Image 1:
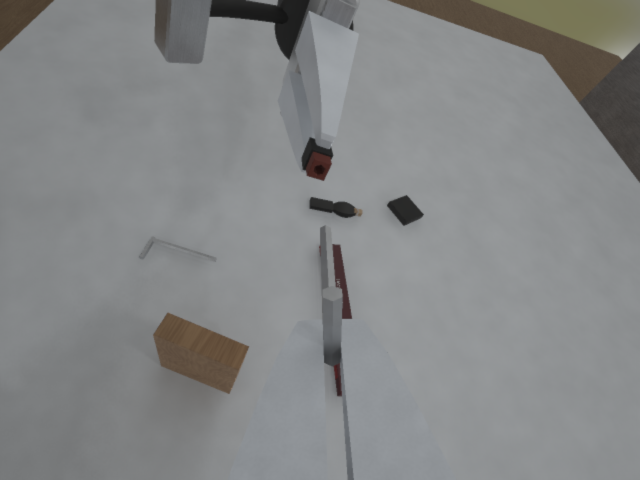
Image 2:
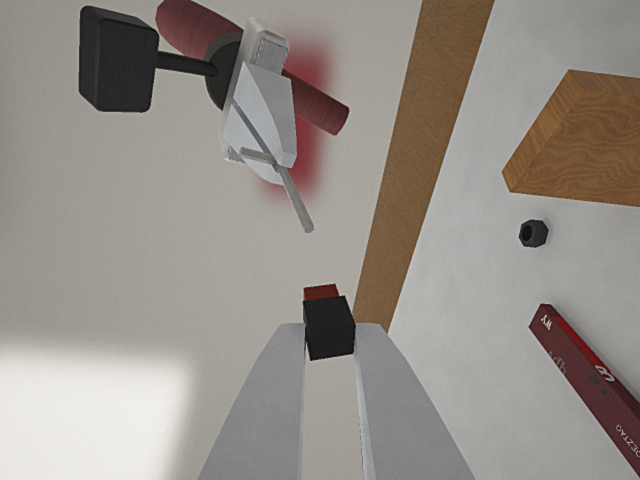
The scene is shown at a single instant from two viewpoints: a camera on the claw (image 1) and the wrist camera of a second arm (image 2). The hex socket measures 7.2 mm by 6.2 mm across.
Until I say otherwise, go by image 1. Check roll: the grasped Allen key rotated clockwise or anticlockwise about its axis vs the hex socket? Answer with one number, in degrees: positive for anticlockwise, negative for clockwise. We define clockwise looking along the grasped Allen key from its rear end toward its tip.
22
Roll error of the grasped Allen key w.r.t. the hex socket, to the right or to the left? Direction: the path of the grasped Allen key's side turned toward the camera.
Left
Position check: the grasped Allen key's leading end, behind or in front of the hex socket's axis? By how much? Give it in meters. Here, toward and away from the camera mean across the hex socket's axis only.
0.0036 m behind
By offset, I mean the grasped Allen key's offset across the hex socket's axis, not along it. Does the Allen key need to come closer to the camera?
Yes.
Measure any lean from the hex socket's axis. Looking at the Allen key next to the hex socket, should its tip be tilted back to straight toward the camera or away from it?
Its tip should be tilted back toward the camera.
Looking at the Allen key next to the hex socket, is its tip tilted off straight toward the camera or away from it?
Its tip is tilted off away from the camera.
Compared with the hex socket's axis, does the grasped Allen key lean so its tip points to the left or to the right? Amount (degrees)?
3° right
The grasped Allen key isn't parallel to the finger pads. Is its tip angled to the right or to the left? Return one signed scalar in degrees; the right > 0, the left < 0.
0
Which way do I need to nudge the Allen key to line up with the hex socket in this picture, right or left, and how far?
Right, 2.1 mm
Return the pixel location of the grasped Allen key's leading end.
[325, 230]
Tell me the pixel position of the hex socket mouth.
[319, 170]
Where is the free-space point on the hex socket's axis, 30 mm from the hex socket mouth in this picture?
[324, 200]
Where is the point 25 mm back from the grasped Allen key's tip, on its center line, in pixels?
[327, 260]
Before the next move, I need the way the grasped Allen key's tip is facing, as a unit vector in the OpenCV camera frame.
[-0.01, -0.56, 0.83]
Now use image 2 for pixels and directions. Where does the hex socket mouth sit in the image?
[319, 295]
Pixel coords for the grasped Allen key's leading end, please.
[309, 229]
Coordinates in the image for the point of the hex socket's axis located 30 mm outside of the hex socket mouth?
[307, 251]
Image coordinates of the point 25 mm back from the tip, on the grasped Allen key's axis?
[296, 202]
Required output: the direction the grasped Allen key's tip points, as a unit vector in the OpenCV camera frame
[0.30, 0.63, -0.72]
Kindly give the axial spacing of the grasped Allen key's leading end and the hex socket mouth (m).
0.0493
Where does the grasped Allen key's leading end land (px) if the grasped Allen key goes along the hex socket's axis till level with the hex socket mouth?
[329, 294]
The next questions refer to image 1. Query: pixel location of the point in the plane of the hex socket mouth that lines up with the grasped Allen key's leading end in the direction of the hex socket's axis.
[316, 176]
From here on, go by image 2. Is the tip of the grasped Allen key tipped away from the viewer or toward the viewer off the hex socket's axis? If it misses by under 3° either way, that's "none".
Away
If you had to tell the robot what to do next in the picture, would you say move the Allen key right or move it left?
I'd say move it left.
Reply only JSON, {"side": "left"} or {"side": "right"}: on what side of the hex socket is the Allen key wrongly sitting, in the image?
{"side": "right"}
